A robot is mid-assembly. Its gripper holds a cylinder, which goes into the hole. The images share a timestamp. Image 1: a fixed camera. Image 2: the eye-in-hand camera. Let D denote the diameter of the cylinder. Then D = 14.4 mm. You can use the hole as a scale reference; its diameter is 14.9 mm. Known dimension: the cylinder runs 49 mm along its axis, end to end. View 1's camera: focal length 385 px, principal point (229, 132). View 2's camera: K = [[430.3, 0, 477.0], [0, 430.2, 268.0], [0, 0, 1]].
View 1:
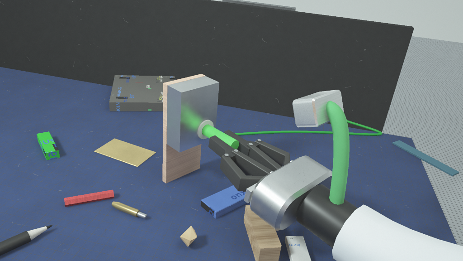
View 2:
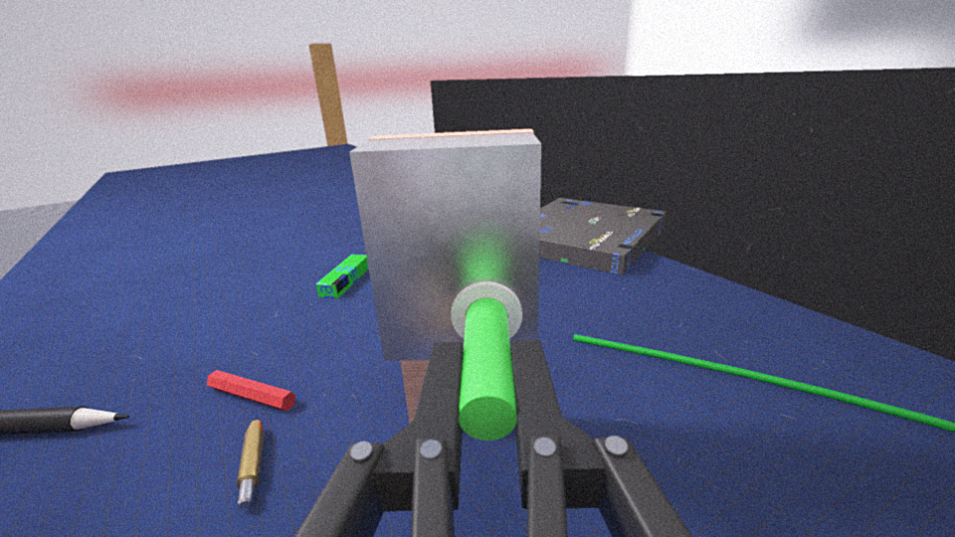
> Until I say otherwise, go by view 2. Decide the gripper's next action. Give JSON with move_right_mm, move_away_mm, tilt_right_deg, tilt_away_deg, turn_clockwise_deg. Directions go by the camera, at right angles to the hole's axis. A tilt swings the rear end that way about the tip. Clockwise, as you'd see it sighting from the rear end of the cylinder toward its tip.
{"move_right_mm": -0.1, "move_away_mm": 0.2, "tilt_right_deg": 0, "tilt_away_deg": 0, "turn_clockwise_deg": 0}
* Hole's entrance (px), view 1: (206, 129)
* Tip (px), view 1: (206, 129)
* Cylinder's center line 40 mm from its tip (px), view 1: (229, 142)
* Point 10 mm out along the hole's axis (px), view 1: (211, 133)
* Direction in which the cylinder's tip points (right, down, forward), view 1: [-0.70, -0.39, 0.60]
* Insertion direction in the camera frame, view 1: [-0.70, -0.39, 0.60]
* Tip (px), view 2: (486, 316)
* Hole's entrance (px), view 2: (486, 316)
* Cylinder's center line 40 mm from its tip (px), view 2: (487, 393)
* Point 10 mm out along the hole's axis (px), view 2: (486, 332)
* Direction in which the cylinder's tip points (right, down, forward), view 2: [0.01, -0.42, 0.91]
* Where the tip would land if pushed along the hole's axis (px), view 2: (486, 315)
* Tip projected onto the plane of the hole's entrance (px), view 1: (206, 129)
